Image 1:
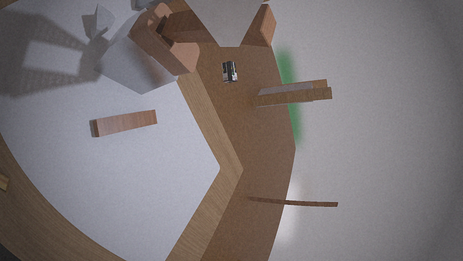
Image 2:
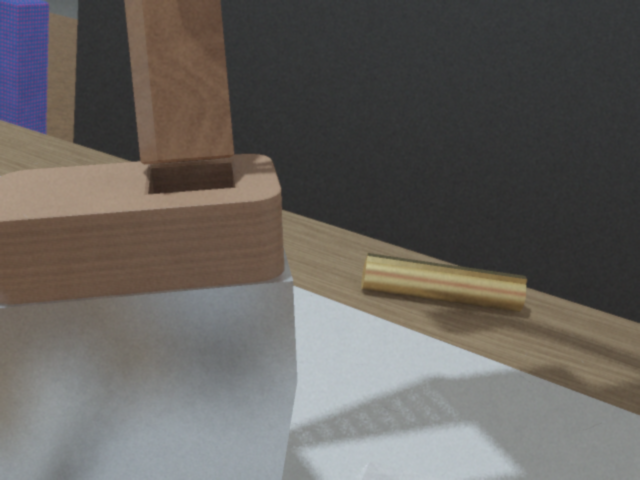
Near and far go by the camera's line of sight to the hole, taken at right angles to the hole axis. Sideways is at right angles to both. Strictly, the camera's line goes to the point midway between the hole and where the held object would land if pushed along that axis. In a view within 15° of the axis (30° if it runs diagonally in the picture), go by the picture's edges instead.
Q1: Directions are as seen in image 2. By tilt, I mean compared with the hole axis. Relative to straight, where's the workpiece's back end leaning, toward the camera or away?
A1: It's leaning away from the camera.
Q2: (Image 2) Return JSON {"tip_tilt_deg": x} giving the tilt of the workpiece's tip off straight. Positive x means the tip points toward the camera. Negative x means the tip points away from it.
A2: {"tip_tilt_deg": 18}
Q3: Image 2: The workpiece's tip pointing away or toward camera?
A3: toward
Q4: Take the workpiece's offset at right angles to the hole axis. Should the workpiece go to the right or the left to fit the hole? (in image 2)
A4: It should go to the right.
